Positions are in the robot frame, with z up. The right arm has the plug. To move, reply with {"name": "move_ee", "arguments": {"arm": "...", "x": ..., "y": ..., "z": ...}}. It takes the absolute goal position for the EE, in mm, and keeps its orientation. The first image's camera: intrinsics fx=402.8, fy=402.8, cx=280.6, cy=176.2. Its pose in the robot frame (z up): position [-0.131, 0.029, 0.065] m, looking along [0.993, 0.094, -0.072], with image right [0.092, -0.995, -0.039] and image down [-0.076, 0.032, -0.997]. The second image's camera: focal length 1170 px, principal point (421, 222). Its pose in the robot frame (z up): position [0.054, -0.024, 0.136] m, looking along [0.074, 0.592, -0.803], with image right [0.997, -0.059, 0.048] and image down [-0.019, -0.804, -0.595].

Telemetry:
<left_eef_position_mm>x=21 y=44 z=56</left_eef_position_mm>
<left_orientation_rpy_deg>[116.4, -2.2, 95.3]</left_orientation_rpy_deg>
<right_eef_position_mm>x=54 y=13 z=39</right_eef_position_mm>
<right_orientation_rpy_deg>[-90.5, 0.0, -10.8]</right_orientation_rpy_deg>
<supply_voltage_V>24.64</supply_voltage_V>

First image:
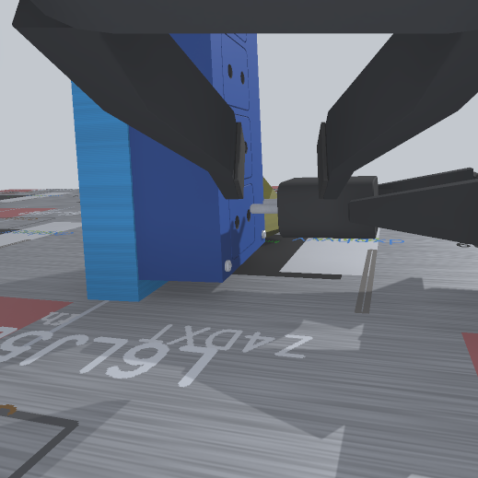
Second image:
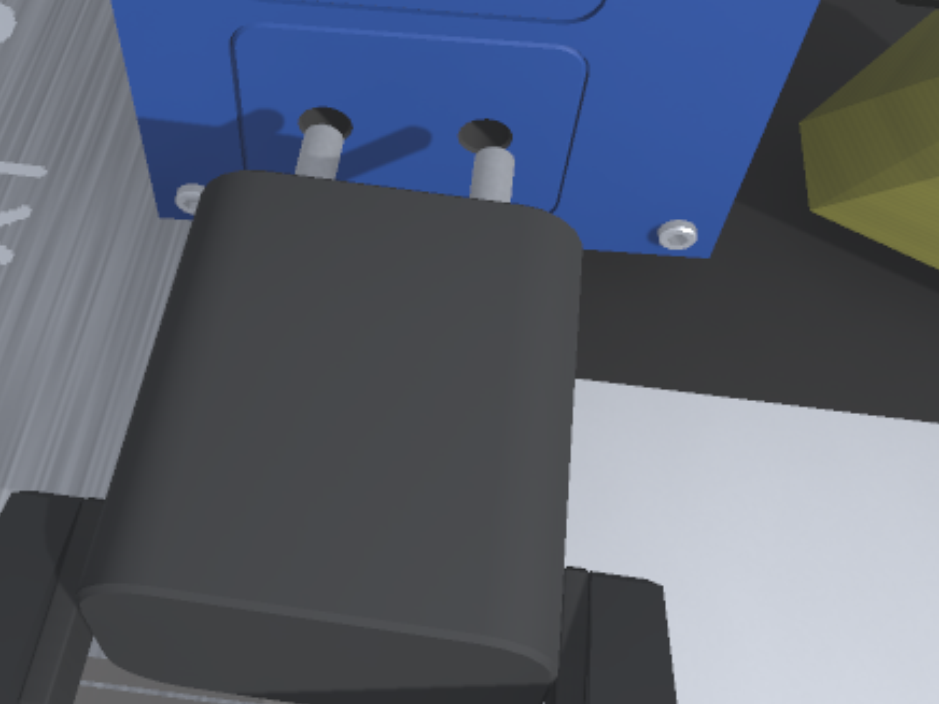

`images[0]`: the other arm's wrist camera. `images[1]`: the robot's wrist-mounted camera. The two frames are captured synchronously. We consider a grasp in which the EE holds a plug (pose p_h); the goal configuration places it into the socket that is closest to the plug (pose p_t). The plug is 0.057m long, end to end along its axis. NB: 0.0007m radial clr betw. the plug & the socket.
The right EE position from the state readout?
x=54 y=13 z=39
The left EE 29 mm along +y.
{"name": "move_ee", "arguments": {"arm": "left", "x": 21, "y": 73, "z": 56}}
